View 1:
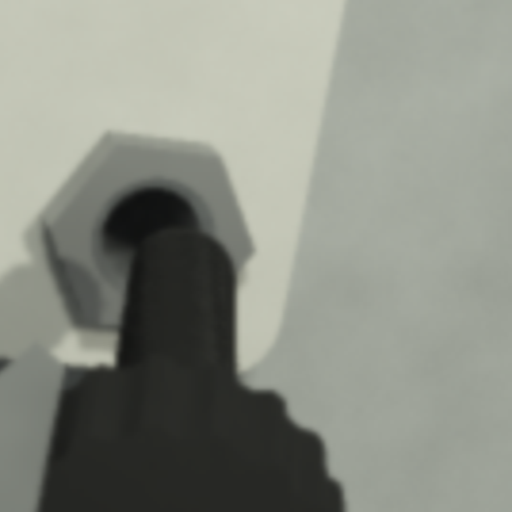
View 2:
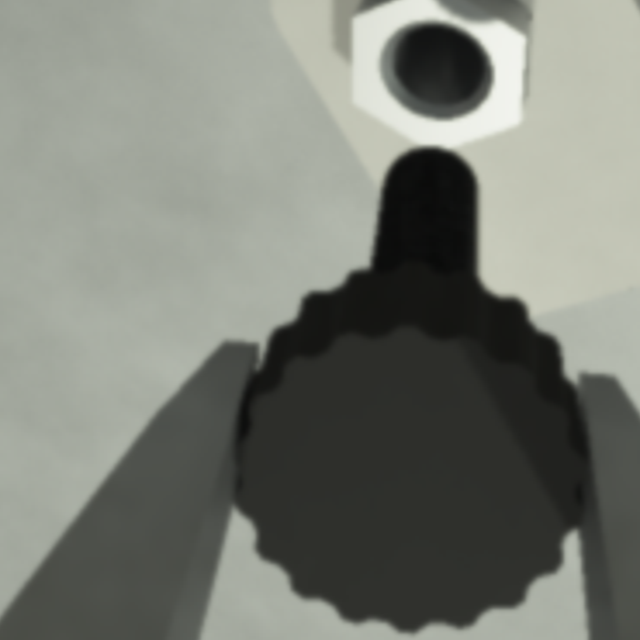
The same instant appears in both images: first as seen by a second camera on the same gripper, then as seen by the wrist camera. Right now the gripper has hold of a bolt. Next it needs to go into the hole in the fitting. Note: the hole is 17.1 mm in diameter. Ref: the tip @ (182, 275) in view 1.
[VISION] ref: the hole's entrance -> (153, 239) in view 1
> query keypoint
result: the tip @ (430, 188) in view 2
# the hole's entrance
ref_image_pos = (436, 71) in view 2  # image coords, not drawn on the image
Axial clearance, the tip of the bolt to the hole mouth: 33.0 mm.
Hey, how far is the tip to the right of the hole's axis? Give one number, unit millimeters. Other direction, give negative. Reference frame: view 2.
+5.6
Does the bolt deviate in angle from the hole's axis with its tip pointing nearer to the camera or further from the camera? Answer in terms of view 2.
further
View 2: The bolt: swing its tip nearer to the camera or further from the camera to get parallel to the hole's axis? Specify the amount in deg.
15° nearer
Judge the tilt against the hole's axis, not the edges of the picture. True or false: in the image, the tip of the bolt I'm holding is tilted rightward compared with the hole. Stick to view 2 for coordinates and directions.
False
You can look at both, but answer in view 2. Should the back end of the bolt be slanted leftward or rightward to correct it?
It should be slanted leftward.
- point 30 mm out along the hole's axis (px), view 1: (196, 298)
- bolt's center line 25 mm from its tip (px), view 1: (176, 349)
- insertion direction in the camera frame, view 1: [-0.17, -0.23, 0.96]
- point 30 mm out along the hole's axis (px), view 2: (402, 164)
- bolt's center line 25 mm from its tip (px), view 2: (425, 256)
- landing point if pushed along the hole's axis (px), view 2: (465, 83)
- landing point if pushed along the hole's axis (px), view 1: (136, 213)
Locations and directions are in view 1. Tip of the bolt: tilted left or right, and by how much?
Right by 15°
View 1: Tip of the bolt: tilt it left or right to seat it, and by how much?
Left by 15°
